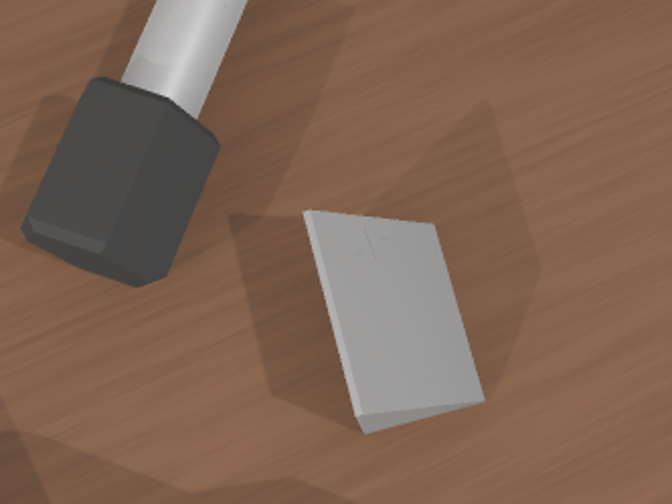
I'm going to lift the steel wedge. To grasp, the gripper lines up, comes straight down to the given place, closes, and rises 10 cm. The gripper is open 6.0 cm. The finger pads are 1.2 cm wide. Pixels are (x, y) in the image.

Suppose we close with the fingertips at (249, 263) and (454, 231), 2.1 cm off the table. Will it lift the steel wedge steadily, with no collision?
No
